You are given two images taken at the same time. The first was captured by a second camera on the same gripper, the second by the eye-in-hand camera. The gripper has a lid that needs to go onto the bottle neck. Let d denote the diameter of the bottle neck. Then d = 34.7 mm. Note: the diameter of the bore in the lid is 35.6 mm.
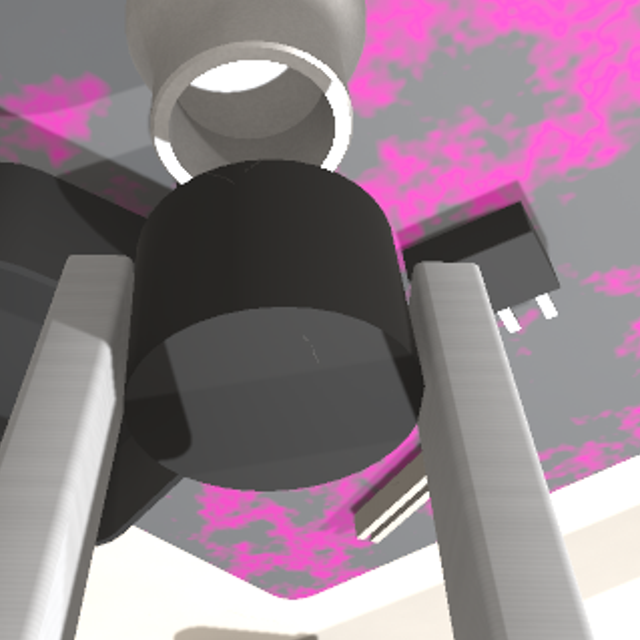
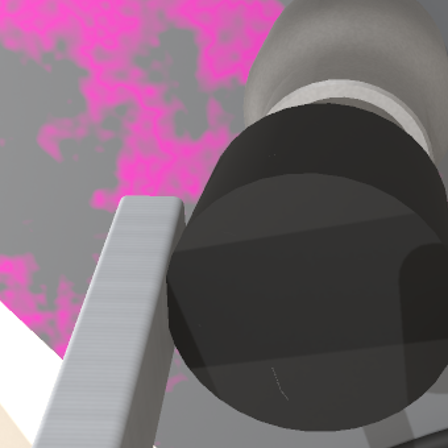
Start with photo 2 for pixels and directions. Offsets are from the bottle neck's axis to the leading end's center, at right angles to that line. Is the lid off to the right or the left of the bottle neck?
It's off to the left.
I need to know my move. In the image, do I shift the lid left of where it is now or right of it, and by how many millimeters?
Right of it, 1 mm
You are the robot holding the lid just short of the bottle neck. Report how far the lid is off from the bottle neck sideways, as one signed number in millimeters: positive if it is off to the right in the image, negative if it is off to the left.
-1 mm
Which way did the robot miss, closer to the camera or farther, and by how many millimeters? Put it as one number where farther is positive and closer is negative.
-3 mm
